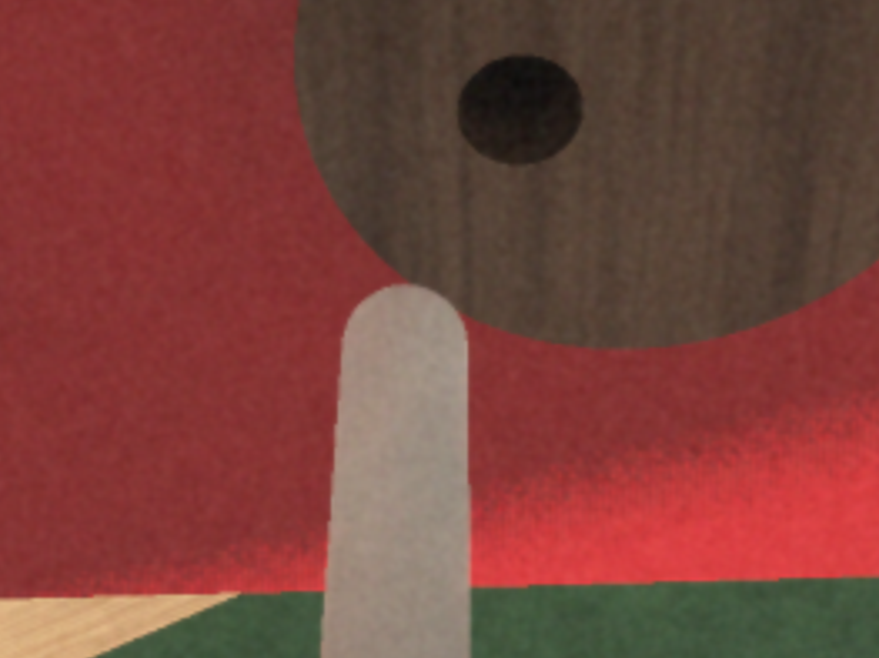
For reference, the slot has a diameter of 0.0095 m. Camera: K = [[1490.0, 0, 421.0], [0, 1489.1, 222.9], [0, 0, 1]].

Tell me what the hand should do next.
Tilt the held test tube's rear end 13° toward the camera, pivoting on its leading end. Move the held test tube 9 mm right and 4 mm toward the camera. Then slide it straight in.
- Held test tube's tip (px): (406, 300)
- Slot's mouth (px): (520, 111)
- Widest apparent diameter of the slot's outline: 127 px
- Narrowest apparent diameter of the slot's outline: 109 px
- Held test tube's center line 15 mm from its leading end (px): (400, 492)
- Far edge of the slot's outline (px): (521, 165)
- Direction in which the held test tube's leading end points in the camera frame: [0.02, -0.73, 0.68]
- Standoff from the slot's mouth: 18 mm
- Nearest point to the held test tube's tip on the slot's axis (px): (535, 245)
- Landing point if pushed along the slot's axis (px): (408, 162)
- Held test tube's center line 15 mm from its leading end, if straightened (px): (405, 454)
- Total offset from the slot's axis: 10 mm
